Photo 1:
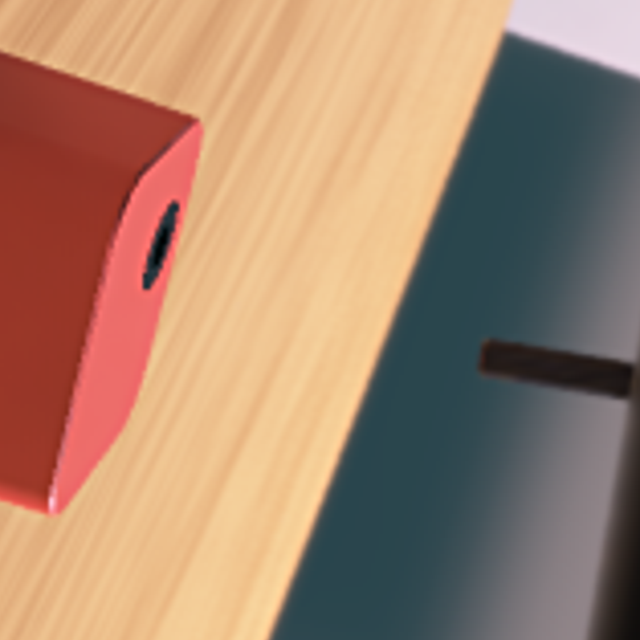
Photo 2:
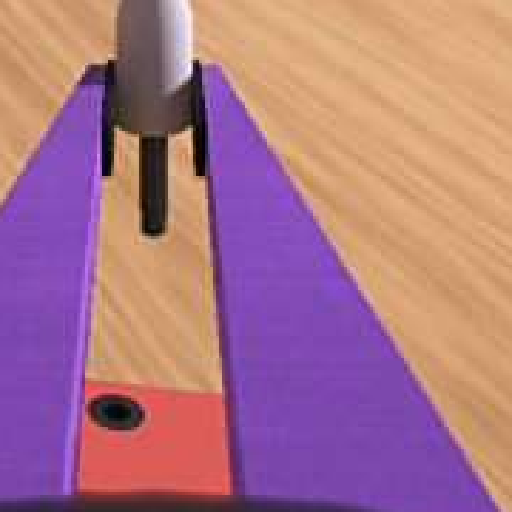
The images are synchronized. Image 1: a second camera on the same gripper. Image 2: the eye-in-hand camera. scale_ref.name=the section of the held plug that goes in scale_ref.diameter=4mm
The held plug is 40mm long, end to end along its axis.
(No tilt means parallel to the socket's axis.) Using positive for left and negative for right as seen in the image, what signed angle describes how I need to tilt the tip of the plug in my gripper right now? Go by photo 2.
9°

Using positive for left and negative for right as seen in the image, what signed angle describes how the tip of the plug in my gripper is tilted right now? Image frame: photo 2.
-9°
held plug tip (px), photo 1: (480, 356)
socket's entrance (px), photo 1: (160, 245)
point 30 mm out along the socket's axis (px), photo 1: (459, 343)
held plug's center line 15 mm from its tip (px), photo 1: (630, 381)
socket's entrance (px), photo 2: (116, 412)
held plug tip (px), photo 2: (153, 233)
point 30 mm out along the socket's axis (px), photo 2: (146, 246)
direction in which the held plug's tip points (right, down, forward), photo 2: [0.00, 0.93, 0.37]
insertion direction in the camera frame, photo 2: [-0.16, 0.92, 0.37]
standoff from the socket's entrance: 32.2 mm
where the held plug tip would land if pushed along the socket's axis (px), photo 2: (121, 411)
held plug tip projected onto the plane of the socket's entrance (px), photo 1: (159, 251)

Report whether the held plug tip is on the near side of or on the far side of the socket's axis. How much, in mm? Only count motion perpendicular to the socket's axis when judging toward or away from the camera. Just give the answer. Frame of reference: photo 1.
far side, 0.6 mm
